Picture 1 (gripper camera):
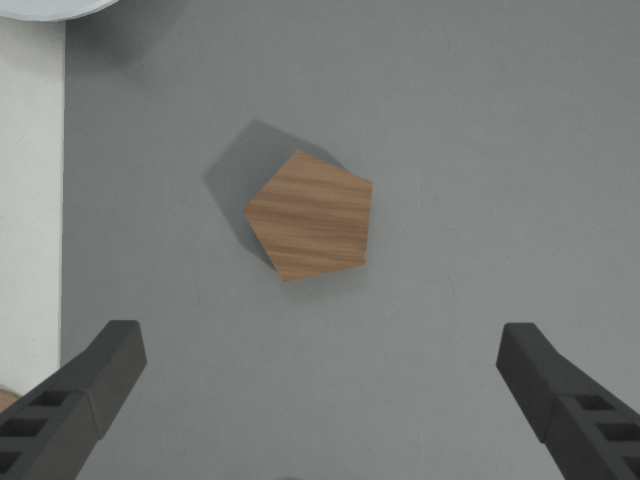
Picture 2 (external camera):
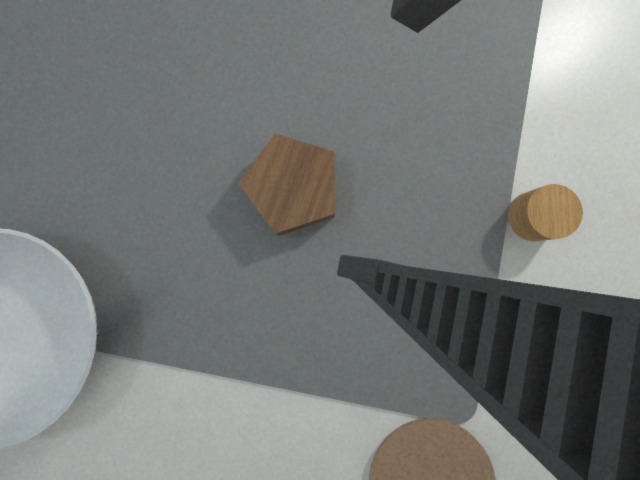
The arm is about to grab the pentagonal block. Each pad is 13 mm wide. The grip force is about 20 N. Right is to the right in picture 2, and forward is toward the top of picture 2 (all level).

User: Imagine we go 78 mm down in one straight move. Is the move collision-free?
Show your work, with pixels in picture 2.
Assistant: Path of the gripper's tip: [381, 139] to [360, 181]
Height above the table: 124 mm to 46 mm
Nothing is in the way.
Answer: Yes.
